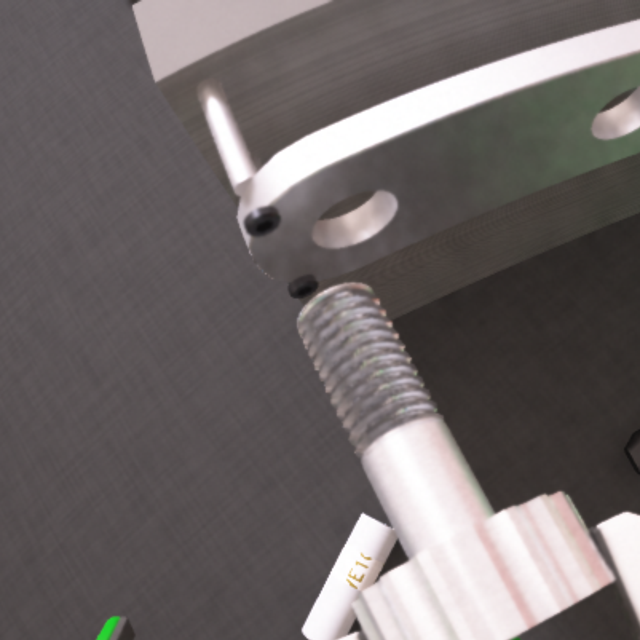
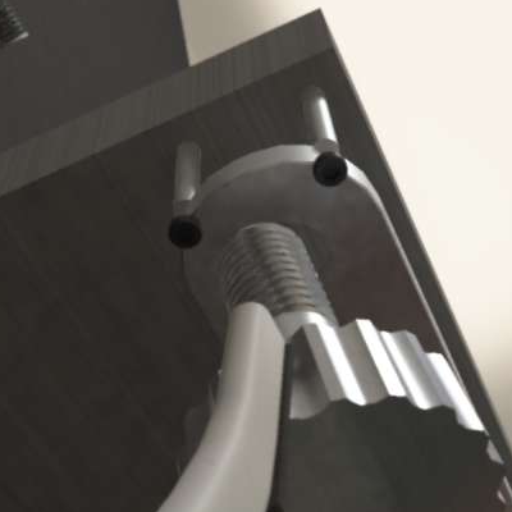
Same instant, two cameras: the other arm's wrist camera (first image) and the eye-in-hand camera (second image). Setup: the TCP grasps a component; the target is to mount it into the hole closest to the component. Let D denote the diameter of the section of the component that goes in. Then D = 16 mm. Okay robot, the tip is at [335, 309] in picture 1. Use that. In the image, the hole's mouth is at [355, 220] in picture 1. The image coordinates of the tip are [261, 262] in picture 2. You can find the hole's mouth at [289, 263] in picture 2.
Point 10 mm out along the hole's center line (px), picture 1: [375, 262]
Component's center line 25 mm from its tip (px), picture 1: [393, 423]
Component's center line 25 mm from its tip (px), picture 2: [289, 341]
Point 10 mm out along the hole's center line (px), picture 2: [293, 291]
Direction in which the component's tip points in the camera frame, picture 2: [-0.23, -0.51, 0.83]
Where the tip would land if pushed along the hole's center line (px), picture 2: [258, 222]
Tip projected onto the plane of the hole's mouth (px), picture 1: [307, 247]

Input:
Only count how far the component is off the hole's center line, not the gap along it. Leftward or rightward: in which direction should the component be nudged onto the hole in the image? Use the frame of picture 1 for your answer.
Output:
Rightward

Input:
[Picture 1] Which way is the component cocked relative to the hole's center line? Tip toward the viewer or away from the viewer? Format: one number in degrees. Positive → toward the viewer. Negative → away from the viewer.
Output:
-6.8

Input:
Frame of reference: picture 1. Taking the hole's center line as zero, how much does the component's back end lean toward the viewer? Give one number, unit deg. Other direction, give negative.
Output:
+6.8

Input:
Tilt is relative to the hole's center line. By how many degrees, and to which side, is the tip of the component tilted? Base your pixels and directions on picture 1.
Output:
2.2° to the left

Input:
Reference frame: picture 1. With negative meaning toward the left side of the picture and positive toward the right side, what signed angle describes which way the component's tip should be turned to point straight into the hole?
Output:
+2.2°

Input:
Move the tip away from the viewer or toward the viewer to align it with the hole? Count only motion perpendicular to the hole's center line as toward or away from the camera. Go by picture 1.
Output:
Toward

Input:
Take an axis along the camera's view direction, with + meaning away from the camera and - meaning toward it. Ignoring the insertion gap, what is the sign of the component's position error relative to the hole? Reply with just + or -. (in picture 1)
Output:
+
